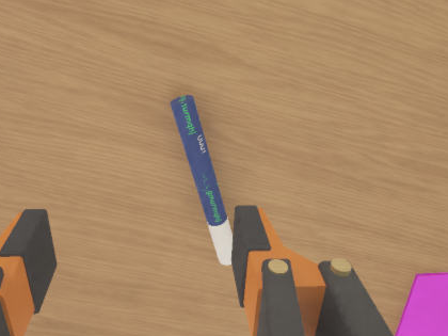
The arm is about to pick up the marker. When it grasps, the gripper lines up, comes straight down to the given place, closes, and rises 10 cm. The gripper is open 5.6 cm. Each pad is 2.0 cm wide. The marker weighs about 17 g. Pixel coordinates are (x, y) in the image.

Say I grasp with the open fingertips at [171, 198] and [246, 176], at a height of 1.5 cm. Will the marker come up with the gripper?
No
